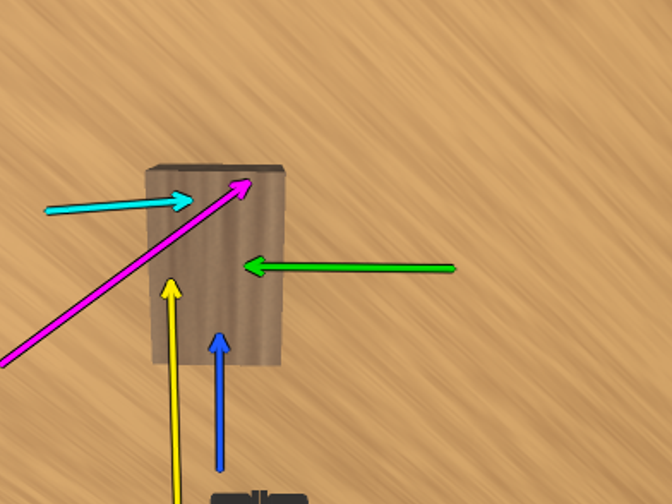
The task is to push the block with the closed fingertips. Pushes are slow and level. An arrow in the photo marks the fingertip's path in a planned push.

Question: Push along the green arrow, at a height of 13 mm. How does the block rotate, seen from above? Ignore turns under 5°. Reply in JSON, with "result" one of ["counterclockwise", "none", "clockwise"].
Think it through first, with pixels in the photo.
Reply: The push goes from (452, 268) to (247, 266).
In the photo, it goes mostly left.
The center of mass is at (218, 261). Projected to the push's height, it's at (217, 266).
The push's line passes through the center of mass.
Pushing left, through the center of mass, slides it with almost no turn.
Answer: {"result": "none"}
